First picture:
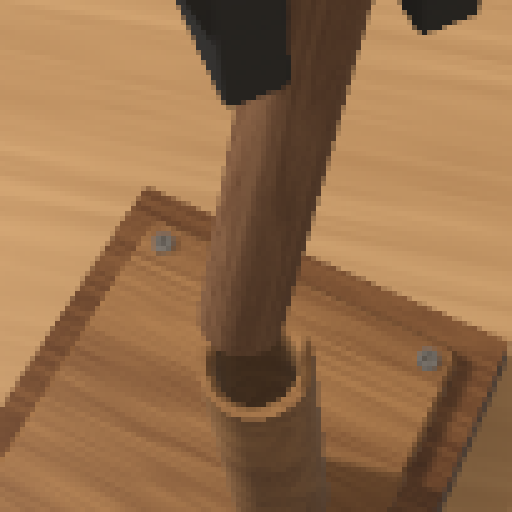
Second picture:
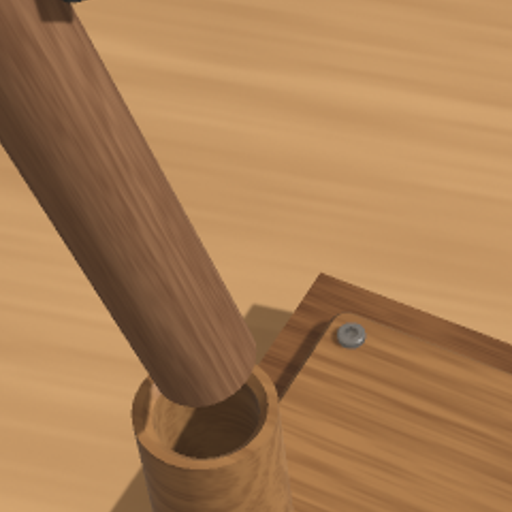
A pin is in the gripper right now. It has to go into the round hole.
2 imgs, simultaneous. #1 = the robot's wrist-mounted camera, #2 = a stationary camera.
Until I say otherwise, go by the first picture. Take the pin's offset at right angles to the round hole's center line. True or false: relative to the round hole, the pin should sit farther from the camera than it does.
False
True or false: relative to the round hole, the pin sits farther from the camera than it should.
True
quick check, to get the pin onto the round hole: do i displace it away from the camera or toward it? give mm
toward the camera, 2.0 mm
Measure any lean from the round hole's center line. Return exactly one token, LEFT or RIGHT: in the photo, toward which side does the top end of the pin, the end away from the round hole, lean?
RIGHT
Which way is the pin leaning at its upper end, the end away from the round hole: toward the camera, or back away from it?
Back away from it
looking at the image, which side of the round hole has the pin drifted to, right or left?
left
